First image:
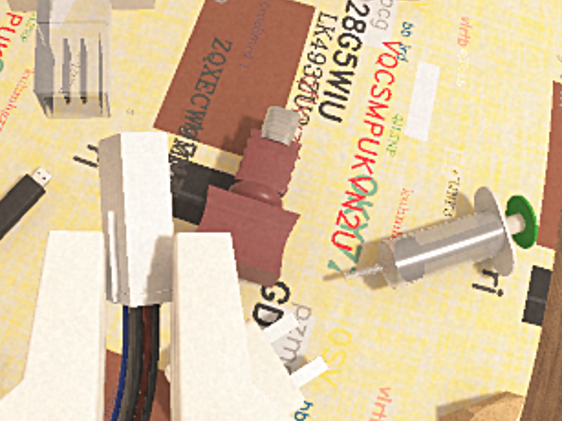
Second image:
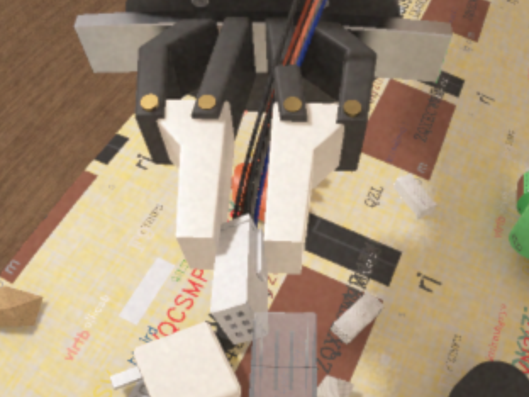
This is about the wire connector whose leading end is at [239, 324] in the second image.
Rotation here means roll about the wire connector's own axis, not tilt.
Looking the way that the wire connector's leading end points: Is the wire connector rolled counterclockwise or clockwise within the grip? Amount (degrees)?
22.7° clockwise
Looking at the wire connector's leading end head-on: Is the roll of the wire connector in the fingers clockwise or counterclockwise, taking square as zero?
Counterclockwise
